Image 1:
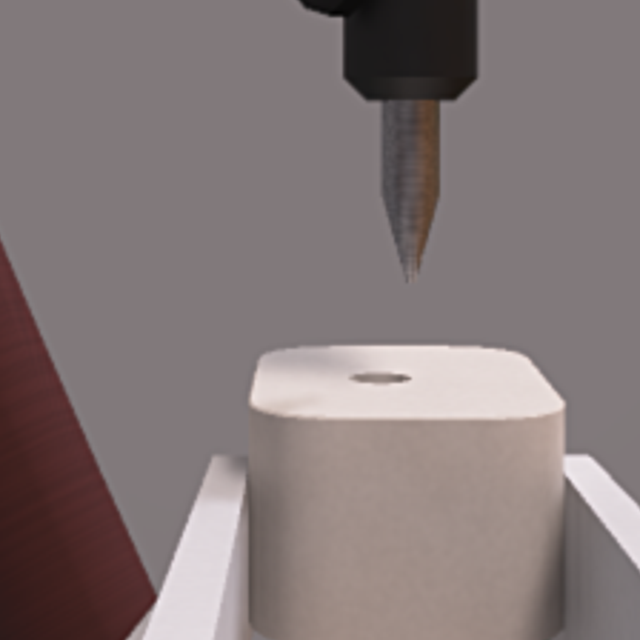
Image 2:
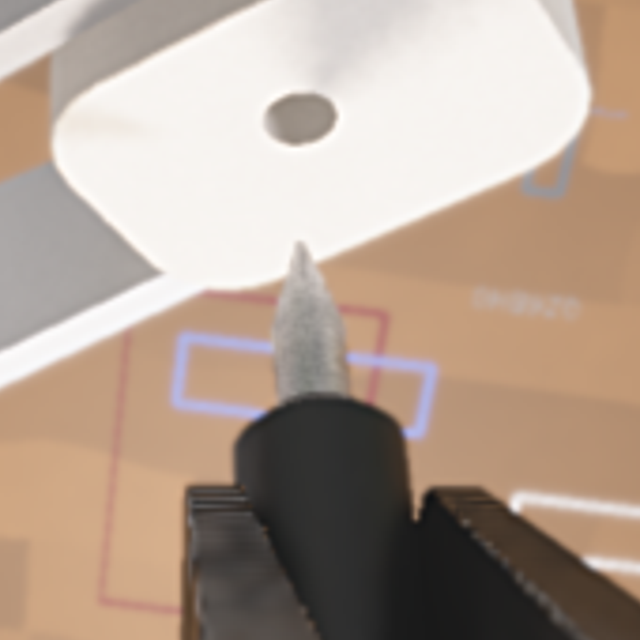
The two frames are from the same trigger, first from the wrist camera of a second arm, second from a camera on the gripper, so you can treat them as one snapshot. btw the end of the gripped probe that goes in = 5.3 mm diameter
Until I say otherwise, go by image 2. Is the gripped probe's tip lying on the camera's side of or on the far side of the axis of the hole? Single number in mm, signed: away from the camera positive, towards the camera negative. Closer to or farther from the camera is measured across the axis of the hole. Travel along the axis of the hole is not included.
3.4
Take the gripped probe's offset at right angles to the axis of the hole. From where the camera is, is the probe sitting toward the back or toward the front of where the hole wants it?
back
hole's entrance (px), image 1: x=379, y=378
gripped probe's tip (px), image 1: x=410, y=282
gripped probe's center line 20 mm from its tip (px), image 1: x=410, y=56
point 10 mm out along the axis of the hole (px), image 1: x=379, y=266
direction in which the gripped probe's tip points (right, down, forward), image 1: [0.00, 1.00, -0.02]
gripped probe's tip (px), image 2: x=299, y=243
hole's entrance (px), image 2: x=300, y=119
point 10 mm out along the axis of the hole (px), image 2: x=310, y=224
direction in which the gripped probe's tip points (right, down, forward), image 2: [-0.03, -0.87, 0.50]
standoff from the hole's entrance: 8.8 mm
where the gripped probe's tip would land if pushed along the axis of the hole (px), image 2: x=291, y=152
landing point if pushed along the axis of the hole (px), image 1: x=411, y=382
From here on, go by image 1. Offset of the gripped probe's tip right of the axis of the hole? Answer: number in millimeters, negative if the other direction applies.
2.8
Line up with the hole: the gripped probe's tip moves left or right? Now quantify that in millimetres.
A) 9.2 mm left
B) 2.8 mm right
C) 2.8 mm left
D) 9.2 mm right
C
